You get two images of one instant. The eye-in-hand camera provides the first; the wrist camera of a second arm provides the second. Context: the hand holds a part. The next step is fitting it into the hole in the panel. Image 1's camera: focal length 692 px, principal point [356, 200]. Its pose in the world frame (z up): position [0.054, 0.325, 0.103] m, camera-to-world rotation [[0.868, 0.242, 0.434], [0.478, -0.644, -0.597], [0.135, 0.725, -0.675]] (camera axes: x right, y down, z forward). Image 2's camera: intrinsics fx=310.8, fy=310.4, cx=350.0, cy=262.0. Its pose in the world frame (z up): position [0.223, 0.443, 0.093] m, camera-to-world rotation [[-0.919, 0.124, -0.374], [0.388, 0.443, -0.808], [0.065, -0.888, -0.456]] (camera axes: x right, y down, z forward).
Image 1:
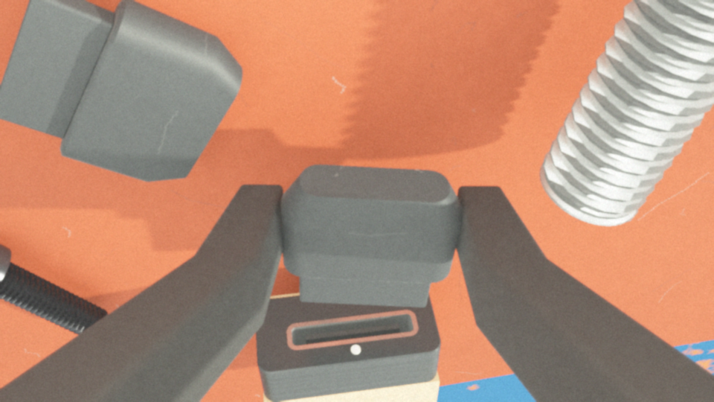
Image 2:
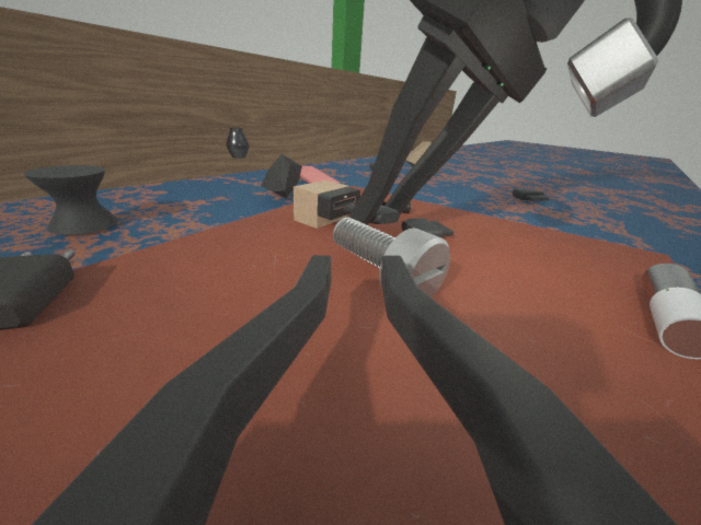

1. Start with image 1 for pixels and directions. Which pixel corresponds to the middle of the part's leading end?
[363, 297]
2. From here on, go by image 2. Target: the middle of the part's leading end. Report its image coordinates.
[354, 207]
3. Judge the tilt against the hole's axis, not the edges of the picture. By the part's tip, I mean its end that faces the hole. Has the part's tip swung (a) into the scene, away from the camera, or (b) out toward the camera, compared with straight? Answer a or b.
a
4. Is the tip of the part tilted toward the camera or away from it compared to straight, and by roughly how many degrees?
Away from the camera, 3°
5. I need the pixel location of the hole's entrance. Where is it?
[345, 203]
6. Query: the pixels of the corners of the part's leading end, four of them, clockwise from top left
[344, 204], [365, 204], [364, 209], [343, 210]
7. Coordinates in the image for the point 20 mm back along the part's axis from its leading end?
[375, 213]
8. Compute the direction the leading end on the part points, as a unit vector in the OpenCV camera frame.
[-0.75, -0.34, 0.57]
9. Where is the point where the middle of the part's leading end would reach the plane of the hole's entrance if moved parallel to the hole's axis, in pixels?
[343, 203]
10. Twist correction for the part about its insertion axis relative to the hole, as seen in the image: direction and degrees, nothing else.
counterclockwise 9°
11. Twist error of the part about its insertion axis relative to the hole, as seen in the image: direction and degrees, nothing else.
clockwise 9°
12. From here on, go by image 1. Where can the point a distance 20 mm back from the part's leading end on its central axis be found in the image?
[369, 234]
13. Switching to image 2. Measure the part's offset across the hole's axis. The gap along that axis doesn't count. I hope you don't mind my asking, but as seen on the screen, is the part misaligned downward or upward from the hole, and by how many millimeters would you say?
Downward, 0.8 mm
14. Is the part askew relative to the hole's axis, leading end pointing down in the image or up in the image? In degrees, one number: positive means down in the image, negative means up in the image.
-1
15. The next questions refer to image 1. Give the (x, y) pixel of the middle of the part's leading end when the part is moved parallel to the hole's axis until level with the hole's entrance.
[363, 328]
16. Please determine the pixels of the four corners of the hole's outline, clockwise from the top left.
[291, 327], [410, 313], [414, 331], [292, 346]
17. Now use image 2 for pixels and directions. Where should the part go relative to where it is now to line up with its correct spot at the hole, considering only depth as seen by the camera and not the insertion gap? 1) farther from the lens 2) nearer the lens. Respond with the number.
1
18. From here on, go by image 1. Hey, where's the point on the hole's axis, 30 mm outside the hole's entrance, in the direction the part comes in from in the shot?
[350, 243]
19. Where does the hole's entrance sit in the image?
[352, 329]
